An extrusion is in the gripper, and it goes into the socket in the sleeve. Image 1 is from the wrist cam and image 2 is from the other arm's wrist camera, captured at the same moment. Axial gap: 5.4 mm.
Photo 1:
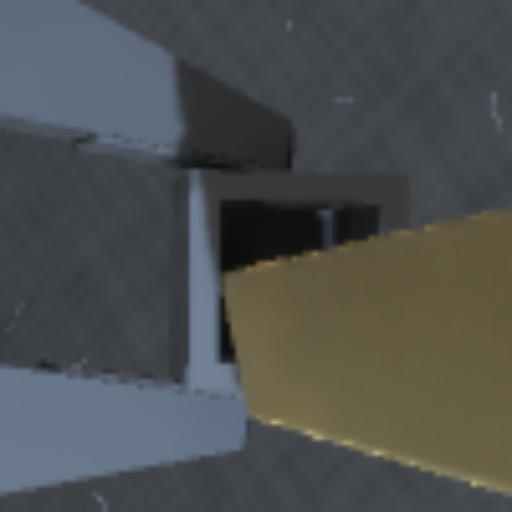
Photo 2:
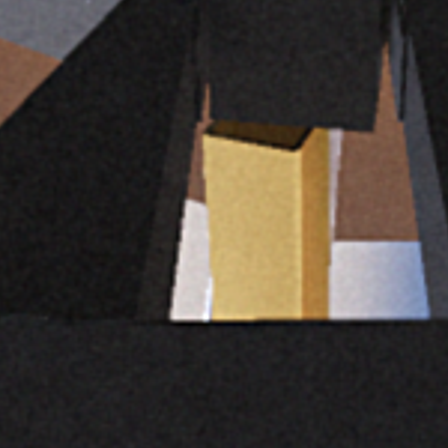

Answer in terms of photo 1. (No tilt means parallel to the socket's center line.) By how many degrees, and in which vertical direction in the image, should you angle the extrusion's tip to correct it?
2° up

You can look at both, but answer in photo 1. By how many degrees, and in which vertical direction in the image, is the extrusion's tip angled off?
2° down

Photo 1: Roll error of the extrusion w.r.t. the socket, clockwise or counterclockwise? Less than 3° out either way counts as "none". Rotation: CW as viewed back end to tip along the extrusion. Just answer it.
counterclockwise

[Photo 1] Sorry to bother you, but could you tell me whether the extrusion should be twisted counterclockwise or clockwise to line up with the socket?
Clockwise

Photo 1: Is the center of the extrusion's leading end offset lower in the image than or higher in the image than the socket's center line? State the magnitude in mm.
lower, 5 mm

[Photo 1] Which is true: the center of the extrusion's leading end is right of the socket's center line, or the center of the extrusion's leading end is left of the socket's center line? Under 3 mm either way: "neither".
neither
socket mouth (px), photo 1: [299, 282]
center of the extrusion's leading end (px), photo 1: [307, 332]
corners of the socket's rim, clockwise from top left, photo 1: [220, 199], [380, 203], [377, 363], [217, 362]
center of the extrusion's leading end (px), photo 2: [267, 118]
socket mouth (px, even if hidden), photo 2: [301, 88]
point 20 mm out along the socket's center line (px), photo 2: [298, 207]
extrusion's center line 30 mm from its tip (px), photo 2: [271, 284]
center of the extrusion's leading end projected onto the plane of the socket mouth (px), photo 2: [268, 85]
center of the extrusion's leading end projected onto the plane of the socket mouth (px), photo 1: [299, 330]
